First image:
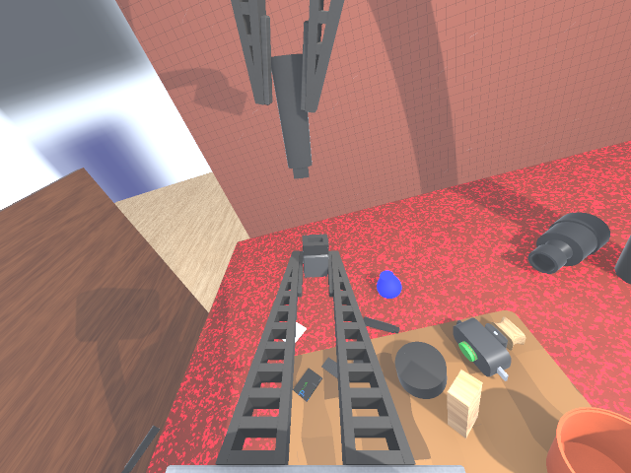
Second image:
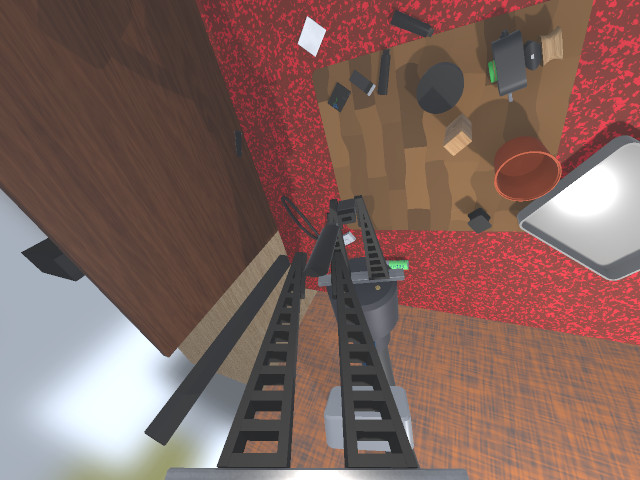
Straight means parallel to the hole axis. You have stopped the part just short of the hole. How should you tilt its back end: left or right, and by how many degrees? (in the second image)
Right, 6°
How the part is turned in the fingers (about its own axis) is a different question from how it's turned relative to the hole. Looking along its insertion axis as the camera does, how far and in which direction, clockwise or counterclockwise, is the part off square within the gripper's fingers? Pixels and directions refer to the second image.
It's 17° counterclockwise off square in the fingers.
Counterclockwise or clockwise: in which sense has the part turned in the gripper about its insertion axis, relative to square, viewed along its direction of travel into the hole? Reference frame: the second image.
Counterclockwise
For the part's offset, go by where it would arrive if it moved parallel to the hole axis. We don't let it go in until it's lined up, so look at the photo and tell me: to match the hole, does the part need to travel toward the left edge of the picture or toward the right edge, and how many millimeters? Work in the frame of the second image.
Toward the right edge, 9.9 mm
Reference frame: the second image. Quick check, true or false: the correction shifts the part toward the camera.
False
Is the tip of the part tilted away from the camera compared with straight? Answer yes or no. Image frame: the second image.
yes
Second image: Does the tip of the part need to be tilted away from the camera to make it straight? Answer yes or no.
no
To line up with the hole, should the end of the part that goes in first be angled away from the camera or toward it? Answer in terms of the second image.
toward
